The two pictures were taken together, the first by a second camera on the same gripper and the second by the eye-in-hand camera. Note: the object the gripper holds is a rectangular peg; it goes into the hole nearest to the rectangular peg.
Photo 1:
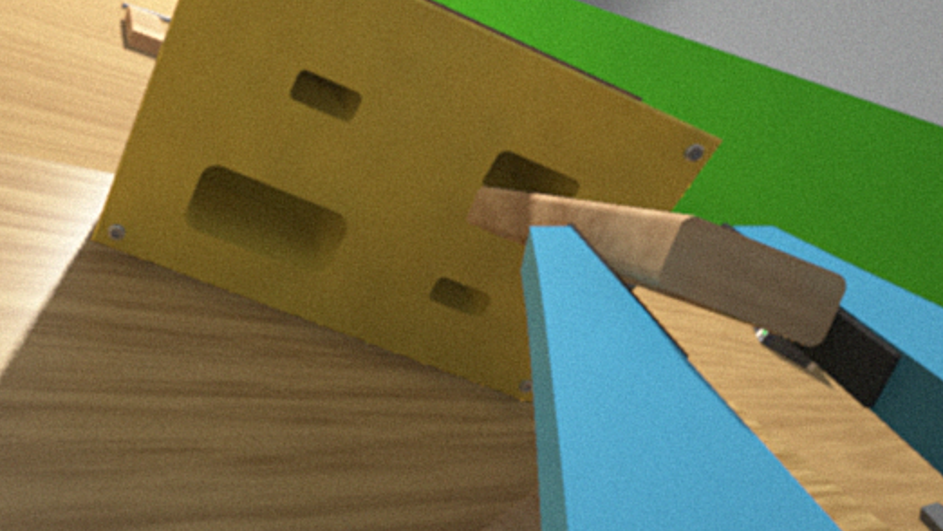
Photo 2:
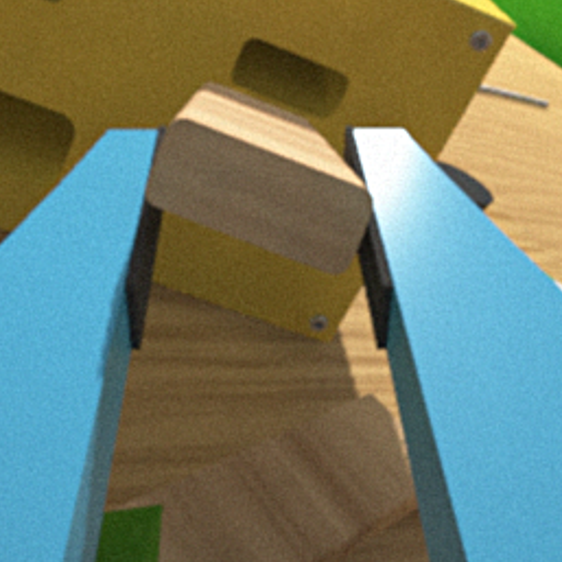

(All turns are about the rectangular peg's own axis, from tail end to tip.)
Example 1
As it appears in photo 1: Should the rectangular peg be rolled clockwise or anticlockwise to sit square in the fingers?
Anticlockwise
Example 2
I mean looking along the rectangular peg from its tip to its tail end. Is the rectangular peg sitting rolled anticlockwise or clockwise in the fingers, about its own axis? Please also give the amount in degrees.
Anticlockwise, 21.6°
